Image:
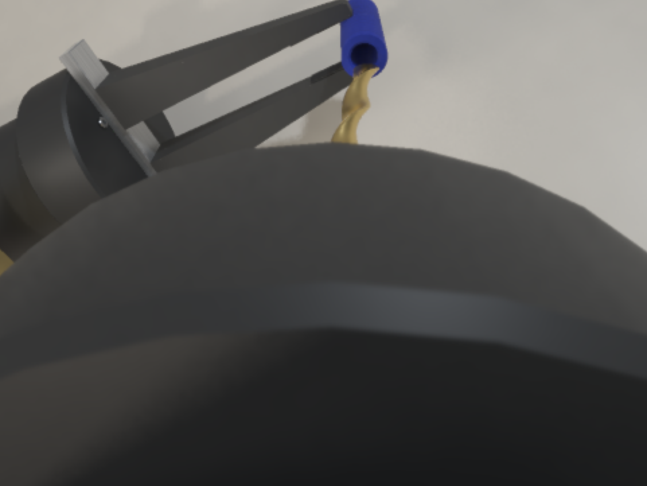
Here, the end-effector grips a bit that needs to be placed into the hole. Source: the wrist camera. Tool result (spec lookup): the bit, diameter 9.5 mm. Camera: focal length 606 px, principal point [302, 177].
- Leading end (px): [366, 69]
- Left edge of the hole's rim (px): [350, 59]
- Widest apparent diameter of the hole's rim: 28 px
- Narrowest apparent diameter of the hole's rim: 26 px
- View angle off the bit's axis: 32.9°
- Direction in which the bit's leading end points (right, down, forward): [0.22, -0.66, 0.72]
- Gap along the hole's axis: 3 mm
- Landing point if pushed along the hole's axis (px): [365, 66]
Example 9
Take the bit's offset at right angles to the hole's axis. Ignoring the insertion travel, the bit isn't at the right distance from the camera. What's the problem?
It's too far from the camera.
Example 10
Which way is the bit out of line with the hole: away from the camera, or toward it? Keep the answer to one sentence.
It is out of line away from the camera.
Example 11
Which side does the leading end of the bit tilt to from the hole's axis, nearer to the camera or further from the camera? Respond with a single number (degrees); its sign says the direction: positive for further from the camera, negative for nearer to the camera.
-9.9
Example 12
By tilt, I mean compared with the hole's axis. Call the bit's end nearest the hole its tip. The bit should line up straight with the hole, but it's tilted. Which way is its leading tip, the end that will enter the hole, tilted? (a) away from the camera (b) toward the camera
b
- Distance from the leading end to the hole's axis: 3 mm
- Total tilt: 15.6°
